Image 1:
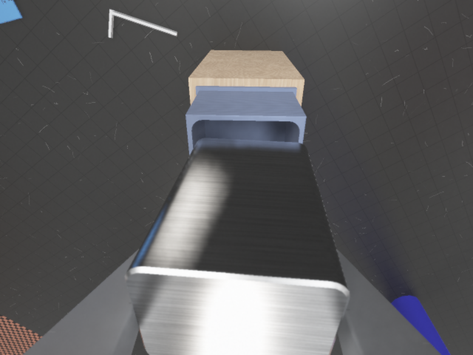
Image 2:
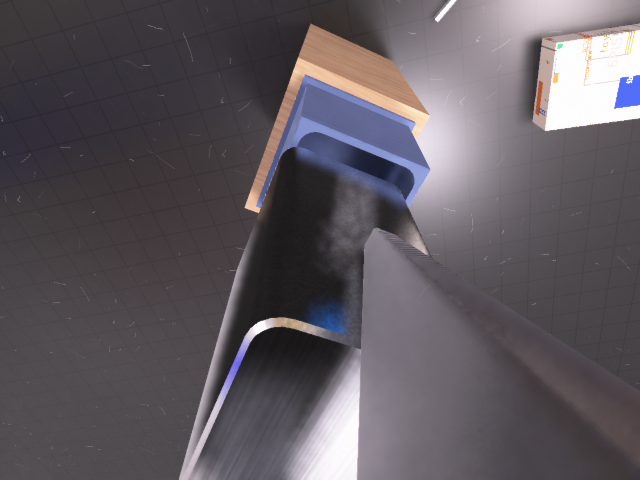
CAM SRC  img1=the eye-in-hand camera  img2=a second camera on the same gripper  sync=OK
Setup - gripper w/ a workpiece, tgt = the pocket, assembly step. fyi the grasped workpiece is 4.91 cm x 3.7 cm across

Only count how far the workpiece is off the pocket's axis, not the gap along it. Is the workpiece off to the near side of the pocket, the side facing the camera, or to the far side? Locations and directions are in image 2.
far
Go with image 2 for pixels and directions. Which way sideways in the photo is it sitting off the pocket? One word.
left
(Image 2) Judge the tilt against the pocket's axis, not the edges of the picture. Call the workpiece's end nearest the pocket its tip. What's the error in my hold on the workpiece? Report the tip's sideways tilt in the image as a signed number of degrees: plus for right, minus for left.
-2°
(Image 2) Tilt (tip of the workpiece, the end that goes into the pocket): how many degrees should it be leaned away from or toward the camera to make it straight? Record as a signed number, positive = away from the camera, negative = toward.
-3°
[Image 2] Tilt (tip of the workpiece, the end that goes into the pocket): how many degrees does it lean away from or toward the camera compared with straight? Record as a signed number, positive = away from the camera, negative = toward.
3°
